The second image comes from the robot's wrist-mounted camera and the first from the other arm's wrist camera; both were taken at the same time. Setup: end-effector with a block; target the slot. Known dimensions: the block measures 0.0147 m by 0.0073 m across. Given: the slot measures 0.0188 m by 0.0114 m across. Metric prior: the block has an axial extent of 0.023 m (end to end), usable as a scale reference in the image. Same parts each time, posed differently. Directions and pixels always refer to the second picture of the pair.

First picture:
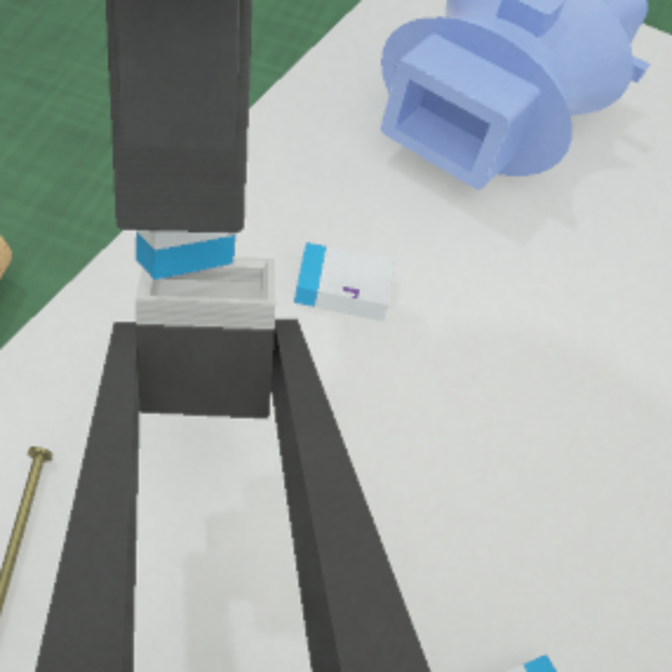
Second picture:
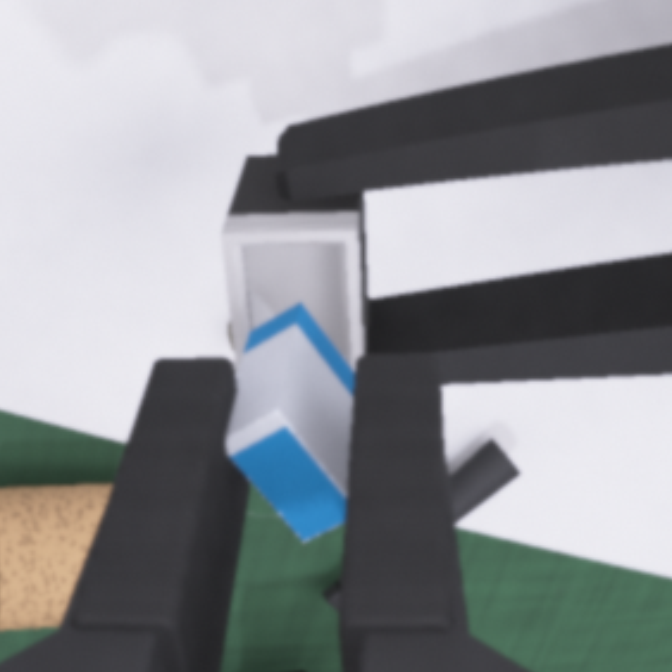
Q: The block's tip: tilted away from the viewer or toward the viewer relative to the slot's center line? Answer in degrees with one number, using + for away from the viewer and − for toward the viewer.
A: 3

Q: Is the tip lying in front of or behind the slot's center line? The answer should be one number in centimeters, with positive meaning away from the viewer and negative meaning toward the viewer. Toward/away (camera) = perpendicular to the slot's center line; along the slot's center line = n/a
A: 0.33

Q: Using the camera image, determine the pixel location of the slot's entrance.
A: (294, 318)

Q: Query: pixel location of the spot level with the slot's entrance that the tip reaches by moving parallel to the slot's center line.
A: (313, 344)

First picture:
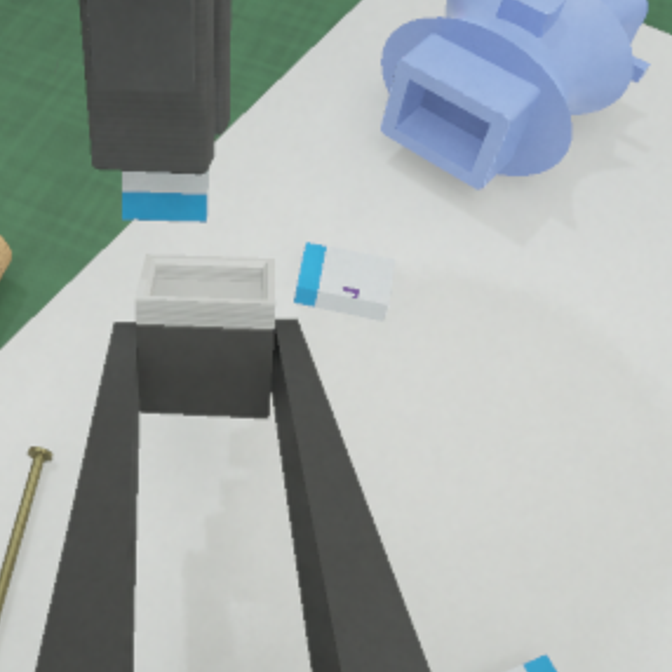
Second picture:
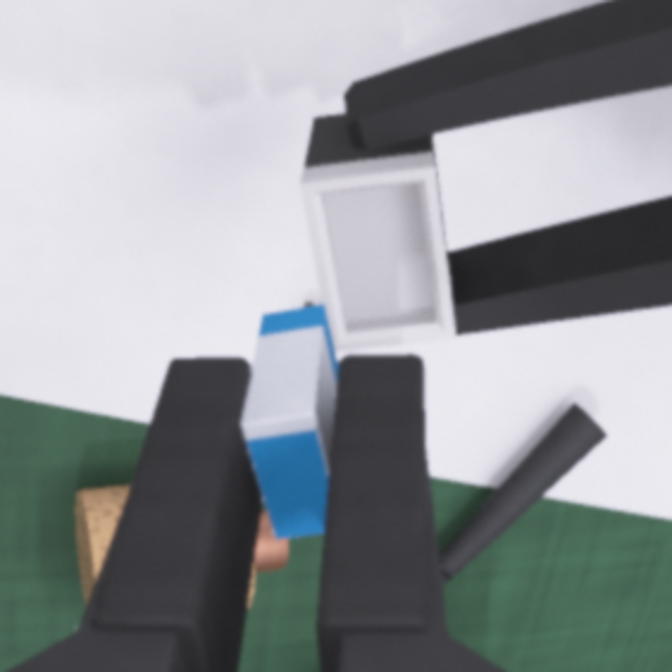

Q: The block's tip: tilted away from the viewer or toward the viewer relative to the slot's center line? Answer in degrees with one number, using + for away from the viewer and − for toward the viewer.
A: 2

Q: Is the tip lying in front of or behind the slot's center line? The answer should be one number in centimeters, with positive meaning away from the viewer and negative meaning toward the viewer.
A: 0.99

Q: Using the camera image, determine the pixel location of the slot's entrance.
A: (380, 264)

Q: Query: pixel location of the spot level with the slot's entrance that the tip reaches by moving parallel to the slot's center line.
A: (310, 330)

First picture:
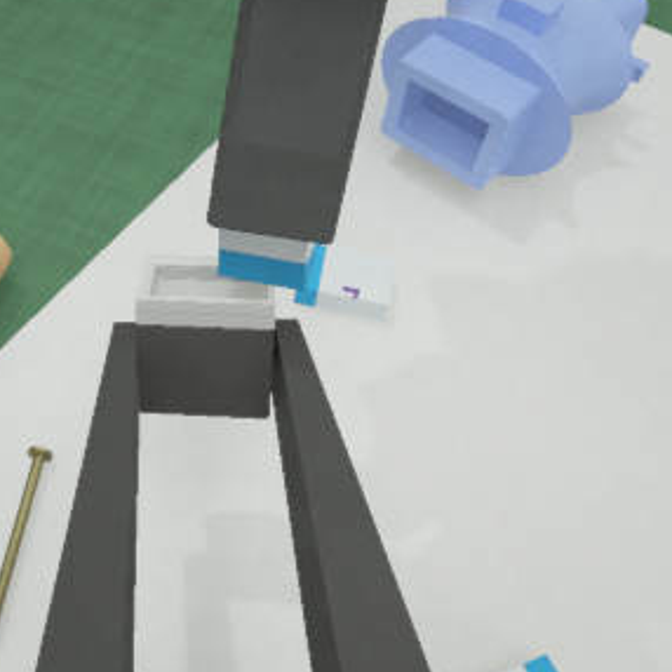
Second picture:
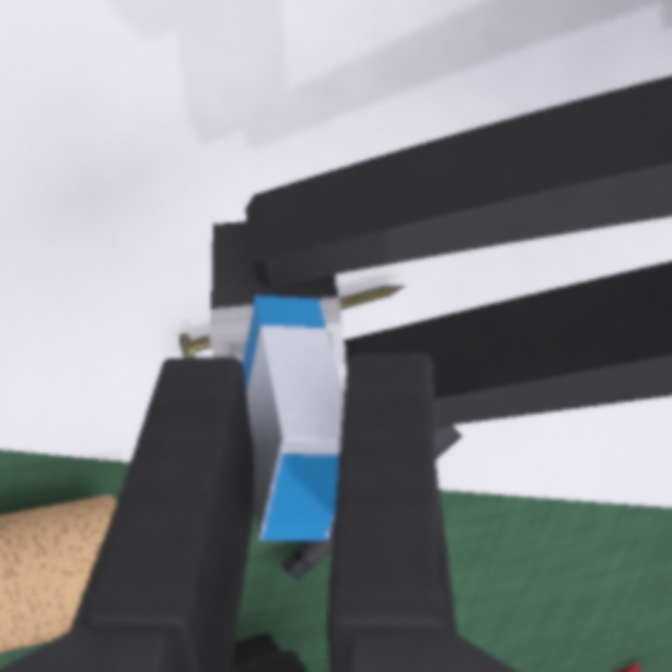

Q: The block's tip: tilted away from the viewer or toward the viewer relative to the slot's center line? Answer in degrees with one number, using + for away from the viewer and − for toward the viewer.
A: 0

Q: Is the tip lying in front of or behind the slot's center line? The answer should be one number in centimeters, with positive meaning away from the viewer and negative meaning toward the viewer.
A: -0.99

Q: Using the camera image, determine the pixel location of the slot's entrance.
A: (283, 401)

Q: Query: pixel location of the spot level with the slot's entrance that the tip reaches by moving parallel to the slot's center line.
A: (275, 339)

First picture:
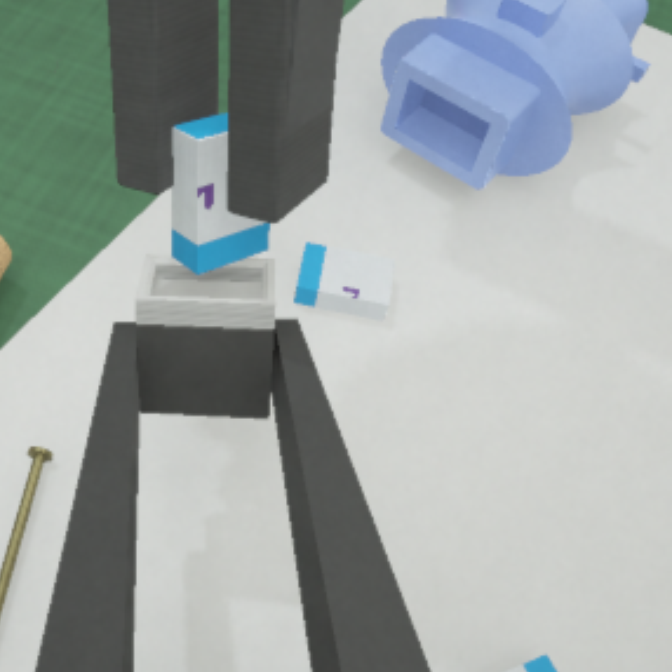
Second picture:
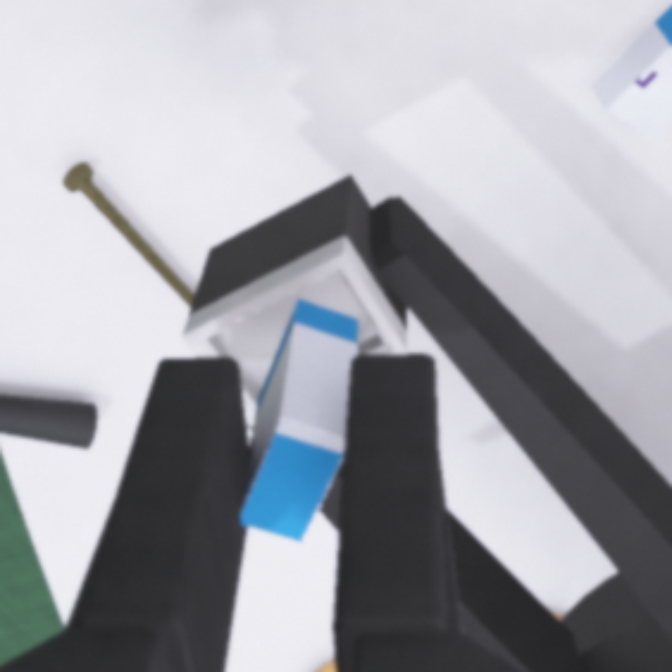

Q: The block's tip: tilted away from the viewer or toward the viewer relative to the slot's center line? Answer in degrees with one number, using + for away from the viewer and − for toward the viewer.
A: 0

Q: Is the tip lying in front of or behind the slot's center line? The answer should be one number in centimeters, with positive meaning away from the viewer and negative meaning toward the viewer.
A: -0.13

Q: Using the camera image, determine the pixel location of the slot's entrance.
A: (294, 344)

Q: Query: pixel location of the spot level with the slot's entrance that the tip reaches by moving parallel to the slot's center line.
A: (309, 337)

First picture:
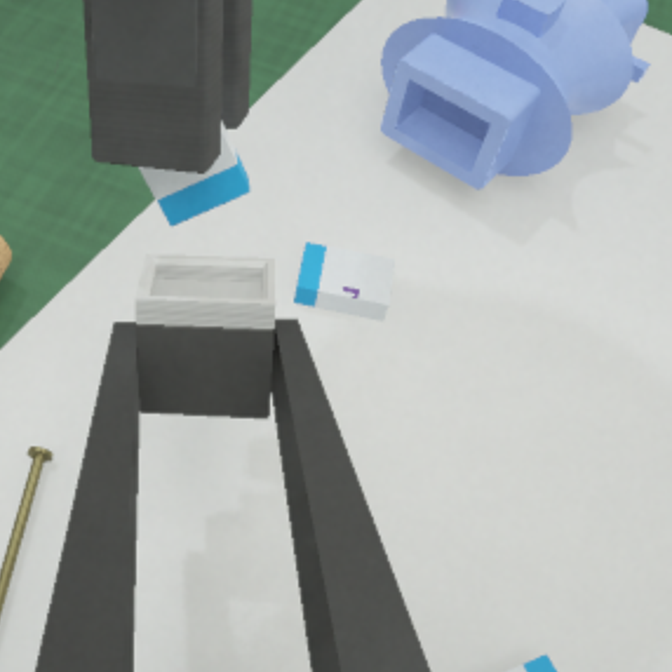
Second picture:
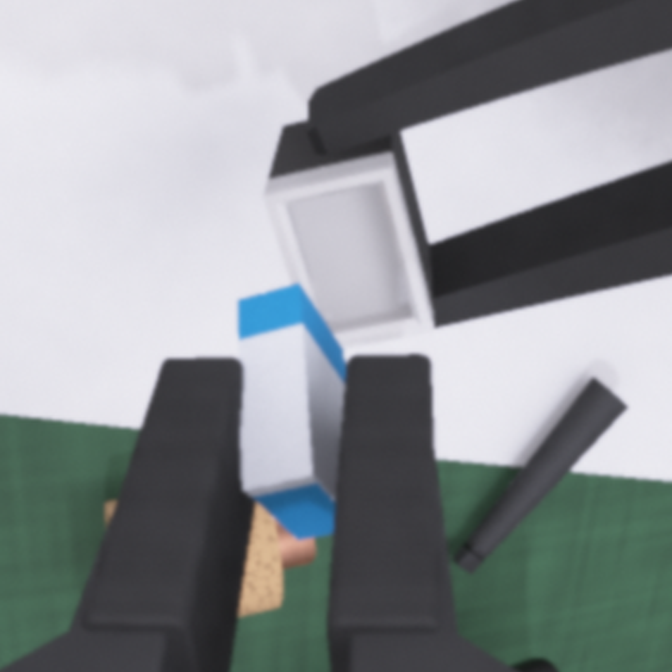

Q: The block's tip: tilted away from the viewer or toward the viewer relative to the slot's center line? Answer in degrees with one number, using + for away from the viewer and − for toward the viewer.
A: -24

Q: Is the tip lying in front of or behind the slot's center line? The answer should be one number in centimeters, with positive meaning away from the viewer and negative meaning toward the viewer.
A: 0.23

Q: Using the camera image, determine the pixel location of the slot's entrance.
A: (350, 266)

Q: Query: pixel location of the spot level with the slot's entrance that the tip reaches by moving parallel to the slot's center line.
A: (300, 276)
